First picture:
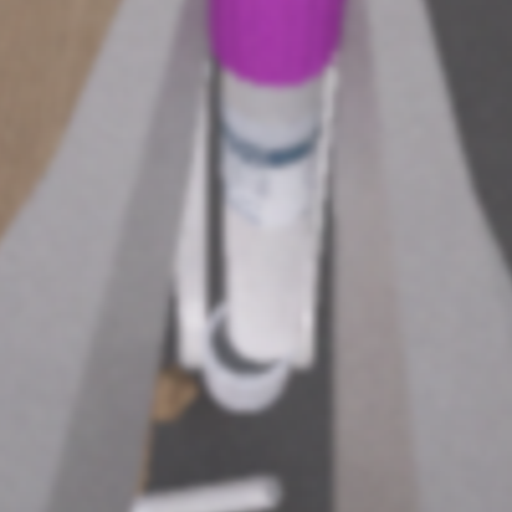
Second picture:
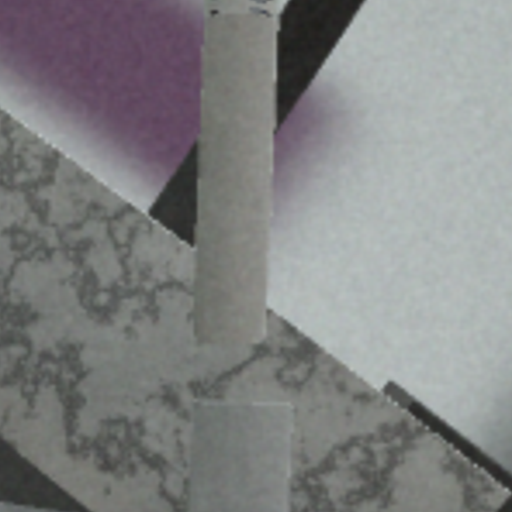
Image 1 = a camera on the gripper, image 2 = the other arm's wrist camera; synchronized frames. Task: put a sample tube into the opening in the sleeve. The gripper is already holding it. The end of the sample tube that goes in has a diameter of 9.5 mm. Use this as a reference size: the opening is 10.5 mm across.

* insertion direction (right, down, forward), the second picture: [-0.04, 1.00, -0.08]
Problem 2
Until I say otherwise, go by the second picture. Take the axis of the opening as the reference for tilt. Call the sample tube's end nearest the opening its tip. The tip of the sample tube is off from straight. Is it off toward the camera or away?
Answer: away
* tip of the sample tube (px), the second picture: (228, 340)
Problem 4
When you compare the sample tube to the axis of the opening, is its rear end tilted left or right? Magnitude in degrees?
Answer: 0°
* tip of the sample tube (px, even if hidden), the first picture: (264, 330)
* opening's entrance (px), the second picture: (242, 401)
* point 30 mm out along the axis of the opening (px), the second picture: (250, 179)
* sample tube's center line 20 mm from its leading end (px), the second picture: (234, 187)
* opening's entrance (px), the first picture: (248, 341)
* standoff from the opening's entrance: 8.0 mm
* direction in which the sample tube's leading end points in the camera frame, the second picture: [-0.04, 0.99, 0.15]
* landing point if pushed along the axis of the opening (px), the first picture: (263, 339)
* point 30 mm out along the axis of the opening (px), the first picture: (251, 306)
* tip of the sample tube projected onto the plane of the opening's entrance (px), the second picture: (226, 401)
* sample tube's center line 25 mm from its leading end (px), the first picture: (267, 254)
